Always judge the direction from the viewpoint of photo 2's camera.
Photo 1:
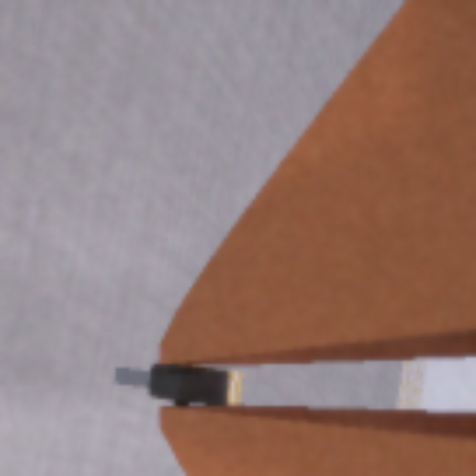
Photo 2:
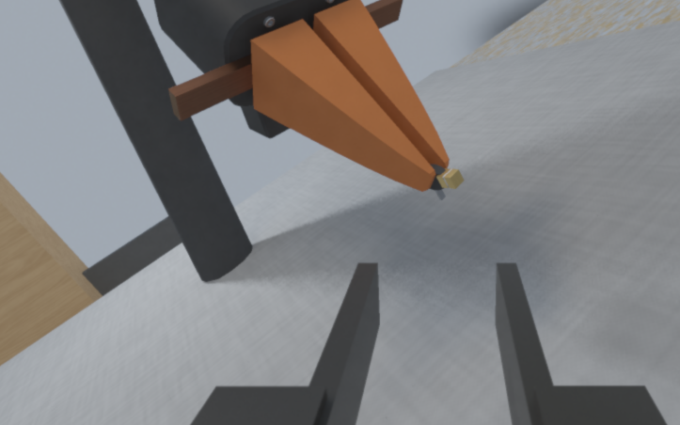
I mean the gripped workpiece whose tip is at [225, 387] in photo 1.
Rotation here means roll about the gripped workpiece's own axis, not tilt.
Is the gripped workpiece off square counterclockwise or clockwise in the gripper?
Counterclockwise
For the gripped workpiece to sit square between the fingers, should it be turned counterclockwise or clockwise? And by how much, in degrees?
Clockwise, 7 degrees
